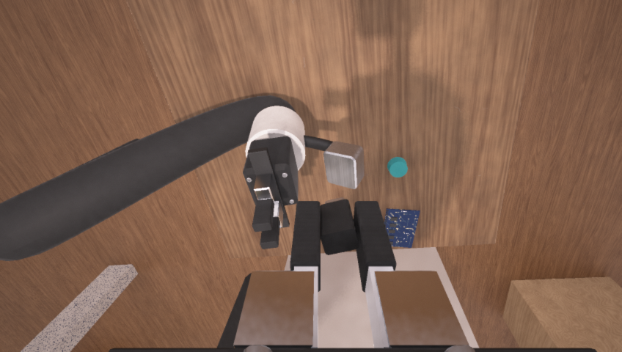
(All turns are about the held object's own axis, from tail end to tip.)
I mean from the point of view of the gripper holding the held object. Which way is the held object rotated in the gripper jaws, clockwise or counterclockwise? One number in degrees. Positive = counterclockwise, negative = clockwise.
15
